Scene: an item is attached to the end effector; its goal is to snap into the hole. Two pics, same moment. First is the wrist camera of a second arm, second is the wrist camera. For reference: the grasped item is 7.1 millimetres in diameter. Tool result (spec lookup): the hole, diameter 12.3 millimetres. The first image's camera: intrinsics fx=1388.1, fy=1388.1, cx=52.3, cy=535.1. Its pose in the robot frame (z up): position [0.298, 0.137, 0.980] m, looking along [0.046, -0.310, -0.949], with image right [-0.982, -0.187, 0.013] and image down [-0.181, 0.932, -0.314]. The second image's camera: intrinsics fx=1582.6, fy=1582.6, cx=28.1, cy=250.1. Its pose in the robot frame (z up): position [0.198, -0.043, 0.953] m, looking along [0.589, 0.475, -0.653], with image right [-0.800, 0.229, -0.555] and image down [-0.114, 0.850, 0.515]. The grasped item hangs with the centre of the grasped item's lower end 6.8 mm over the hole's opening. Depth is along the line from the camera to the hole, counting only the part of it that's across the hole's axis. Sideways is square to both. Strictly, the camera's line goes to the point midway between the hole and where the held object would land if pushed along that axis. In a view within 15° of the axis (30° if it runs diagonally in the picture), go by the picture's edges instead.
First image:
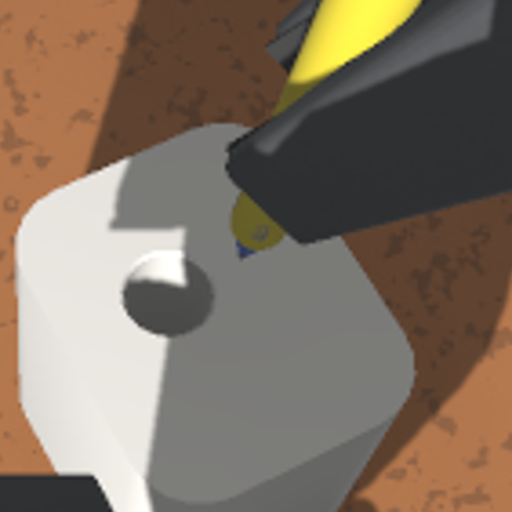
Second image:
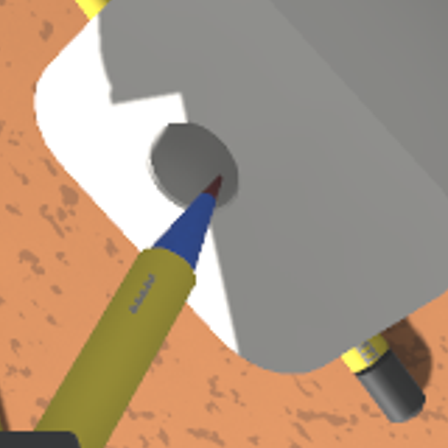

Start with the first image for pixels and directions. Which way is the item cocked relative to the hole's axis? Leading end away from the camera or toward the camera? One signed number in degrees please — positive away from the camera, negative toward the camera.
13

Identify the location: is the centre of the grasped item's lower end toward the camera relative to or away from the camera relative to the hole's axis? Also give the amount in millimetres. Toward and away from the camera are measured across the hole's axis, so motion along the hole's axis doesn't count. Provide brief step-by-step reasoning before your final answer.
The first image: leading end at (241, 257), hole at (169, 293)
The second image: leading end at (220, 177), hole at (191, 168)
Let g be the gap along the axis, d the offset away from the first image's camera, and s the offset to the right in the first image
s ≈ 8.3 mm
In the first image it looks 6.3 mm out along the axis: 0.48 g + 0.88 d - 0.04 s = 6.3
In the second image it looks -1.6 mm out along the axis: 0.68 g - 0.51 d - 0.52 s = -1.6
Solving: g = 6.8 mm, d = 3.8 mm
So: away, 3.8 mm

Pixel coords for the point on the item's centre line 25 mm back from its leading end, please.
(272, 195)

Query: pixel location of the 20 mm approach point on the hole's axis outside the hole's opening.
(184, 215)

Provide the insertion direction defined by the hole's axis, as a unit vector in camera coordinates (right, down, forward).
[-0.01, 0.31, 0.95]

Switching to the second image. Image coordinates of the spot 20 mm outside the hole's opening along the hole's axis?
(105, 252)

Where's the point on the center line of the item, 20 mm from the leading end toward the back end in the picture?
(148, 301)

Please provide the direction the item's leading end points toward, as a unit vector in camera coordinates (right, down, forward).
[0.46, -0.70, 0.55]

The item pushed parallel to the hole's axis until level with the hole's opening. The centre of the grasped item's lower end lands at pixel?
(247, 149)

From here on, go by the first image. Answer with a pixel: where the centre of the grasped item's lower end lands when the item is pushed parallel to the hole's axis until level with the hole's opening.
(234, 282)

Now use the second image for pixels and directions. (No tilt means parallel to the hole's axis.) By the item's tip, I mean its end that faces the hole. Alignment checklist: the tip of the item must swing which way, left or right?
right

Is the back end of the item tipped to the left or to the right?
right
